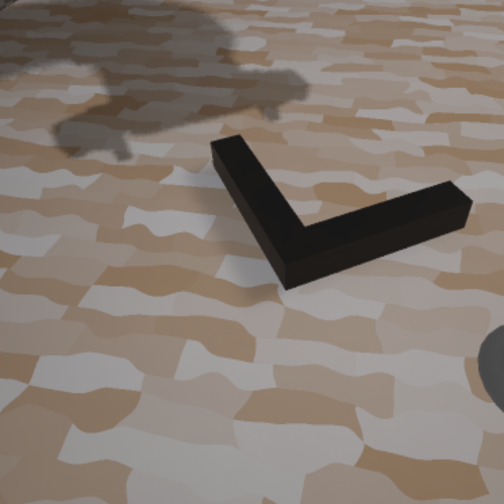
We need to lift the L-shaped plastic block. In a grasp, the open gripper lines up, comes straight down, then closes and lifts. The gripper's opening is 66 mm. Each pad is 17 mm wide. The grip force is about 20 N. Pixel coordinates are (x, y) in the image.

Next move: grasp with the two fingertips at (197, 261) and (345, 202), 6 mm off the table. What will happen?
It's held firmly, and lifts cleanly.
